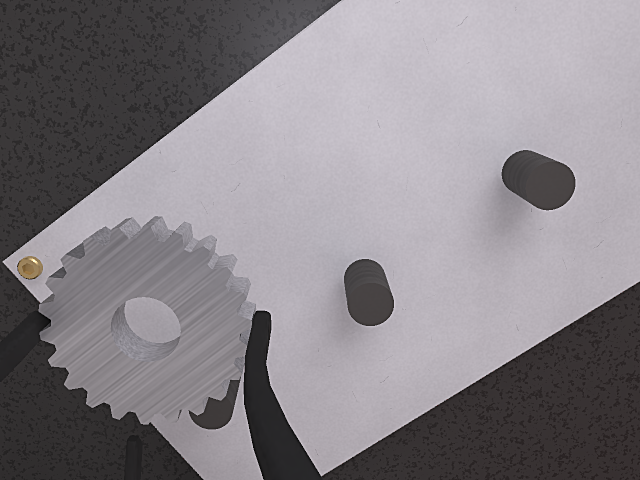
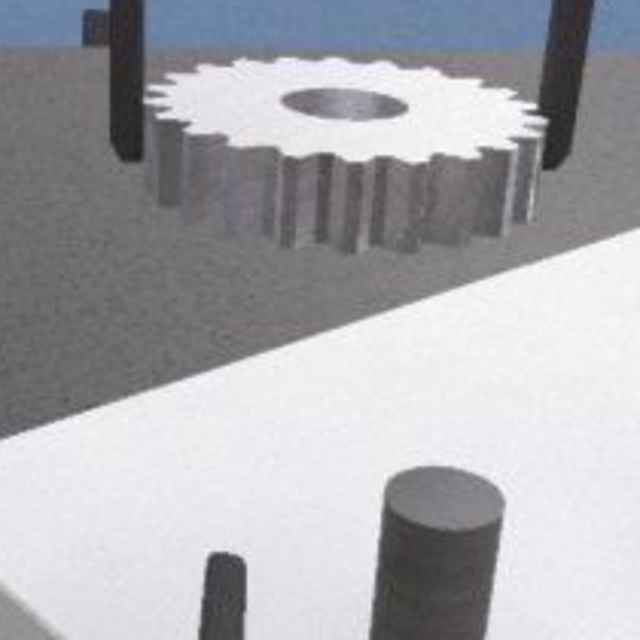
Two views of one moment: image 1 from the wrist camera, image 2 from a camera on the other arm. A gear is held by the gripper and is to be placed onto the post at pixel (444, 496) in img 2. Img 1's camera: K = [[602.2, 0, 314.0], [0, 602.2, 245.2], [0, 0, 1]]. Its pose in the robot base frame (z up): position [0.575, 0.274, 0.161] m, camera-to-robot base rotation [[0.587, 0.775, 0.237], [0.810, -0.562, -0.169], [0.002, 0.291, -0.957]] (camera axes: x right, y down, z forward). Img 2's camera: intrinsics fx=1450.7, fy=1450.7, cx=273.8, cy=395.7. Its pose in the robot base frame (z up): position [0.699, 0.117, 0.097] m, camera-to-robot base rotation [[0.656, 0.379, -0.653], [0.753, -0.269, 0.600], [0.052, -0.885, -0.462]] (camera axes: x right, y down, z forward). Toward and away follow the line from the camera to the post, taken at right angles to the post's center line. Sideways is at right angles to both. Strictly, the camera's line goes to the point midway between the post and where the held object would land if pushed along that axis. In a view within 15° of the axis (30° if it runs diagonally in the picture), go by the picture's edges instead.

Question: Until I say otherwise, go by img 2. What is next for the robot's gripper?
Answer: Move the gear 13.0 mm right and 31.7 mm toward the camera. Then push it straight on.
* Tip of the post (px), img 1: (210, 410)
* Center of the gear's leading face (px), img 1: (157, 313)
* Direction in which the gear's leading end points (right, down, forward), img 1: [0.00, -0.26, 0.97]
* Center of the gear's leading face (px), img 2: (338, 187)
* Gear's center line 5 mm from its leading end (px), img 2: (342, 140)
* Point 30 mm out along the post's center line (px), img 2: (484, 177)
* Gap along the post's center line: 17.1 mm
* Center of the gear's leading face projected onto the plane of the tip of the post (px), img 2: (327, 335)
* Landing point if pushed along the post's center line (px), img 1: (175, 283)
